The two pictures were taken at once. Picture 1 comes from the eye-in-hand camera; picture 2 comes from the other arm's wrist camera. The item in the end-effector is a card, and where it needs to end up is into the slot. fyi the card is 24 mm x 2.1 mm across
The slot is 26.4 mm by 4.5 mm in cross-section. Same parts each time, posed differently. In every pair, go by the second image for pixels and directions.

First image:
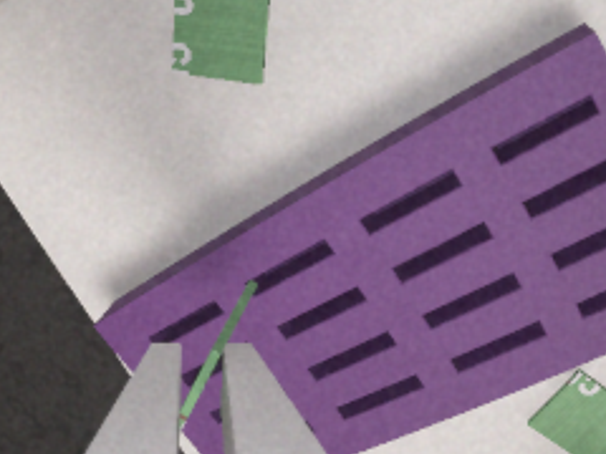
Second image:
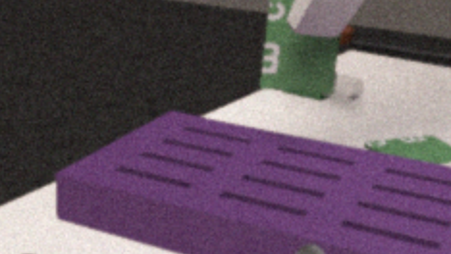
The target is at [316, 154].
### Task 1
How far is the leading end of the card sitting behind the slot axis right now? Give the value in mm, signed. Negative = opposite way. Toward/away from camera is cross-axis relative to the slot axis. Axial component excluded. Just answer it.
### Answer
4.2
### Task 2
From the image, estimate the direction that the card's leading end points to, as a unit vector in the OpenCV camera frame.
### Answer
[-0.07, 0.93, 0.37]

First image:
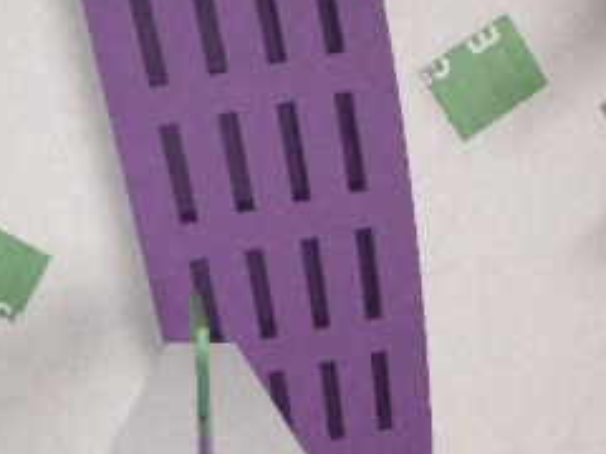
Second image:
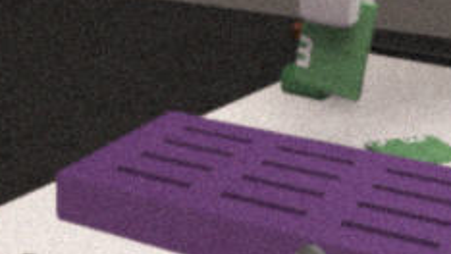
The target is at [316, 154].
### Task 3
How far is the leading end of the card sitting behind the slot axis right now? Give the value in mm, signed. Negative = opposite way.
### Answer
3.3
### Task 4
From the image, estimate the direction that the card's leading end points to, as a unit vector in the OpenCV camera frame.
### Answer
[-0.08, 0.89, 0.45]

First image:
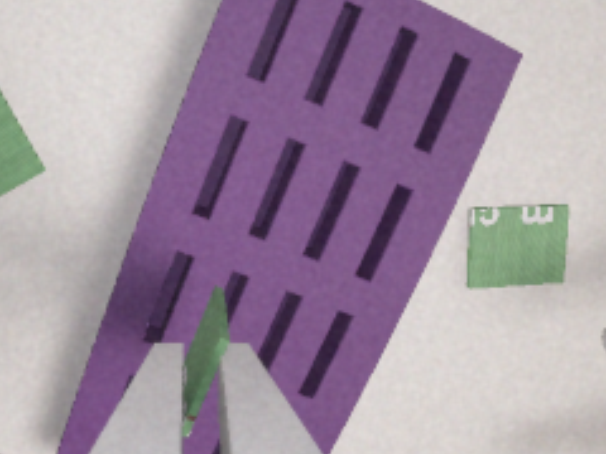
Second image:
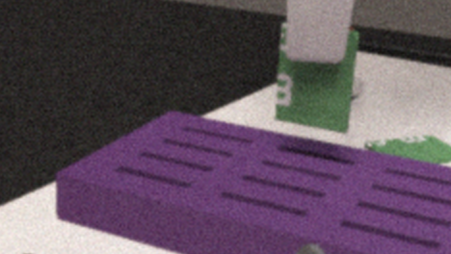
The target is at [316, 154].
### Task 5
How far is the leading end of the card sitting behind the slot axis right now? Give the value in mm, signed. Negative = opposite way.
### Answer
-8.7
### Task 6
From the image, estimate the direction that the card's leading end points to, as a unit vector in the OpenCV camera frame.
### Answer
[-0.03, 0.93, 0.36]

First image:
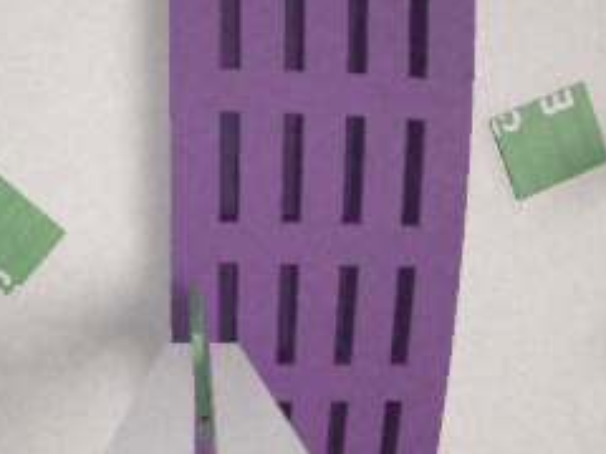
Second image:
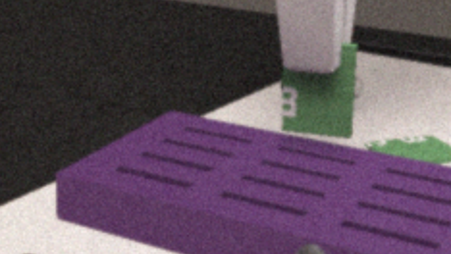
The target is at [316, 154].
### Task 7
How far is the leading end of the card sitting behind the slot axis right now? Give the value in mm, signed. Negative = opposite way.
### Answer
7.6
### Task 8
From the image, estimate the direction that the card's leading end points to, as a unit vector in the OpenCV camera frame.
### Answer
[0.02, 0.94, 0.33]

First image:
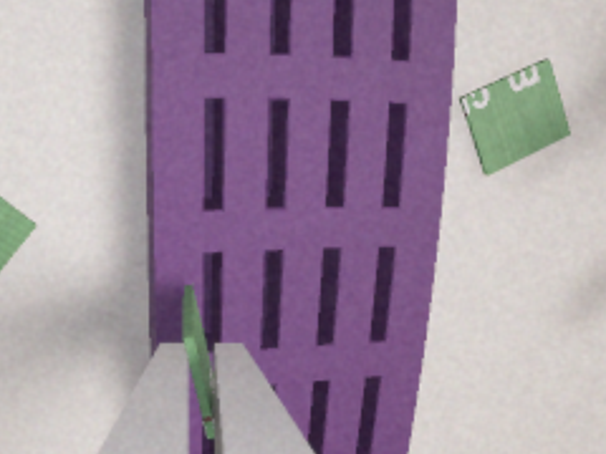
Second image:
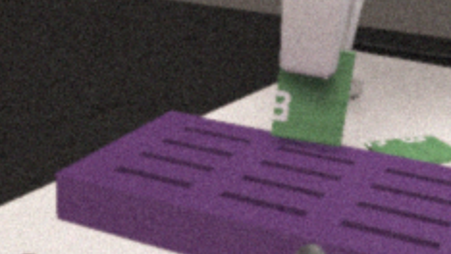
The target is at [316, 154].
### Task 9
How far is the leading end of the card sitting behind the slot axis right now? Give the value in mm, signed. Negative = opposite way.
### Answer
5.3
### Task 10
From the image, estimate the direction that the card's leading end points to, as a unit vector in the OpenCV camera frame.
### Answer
[-0.11, 0.97, 0.22]

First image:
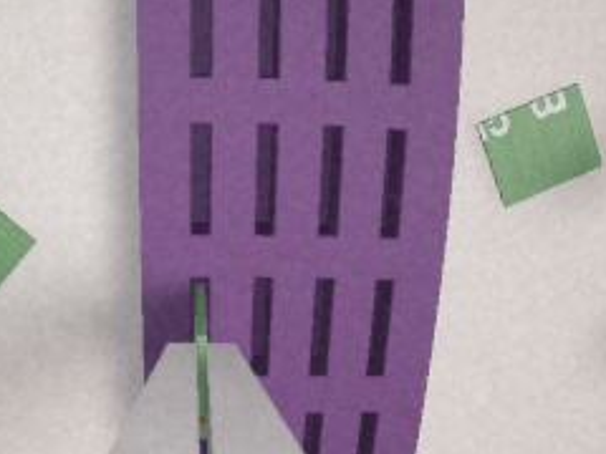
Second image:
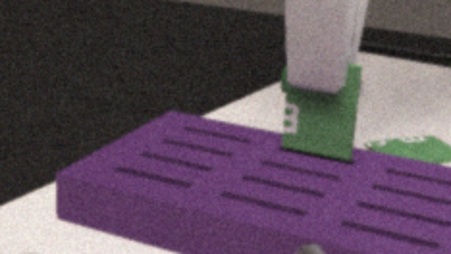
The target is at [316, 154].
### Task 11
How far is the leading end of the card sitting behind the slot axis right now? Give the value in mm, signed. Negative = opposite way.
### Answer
0.0
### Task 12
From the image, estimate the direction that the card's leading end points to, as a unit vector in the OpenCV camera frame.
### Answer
[-0.03, 0.93, 0.36]
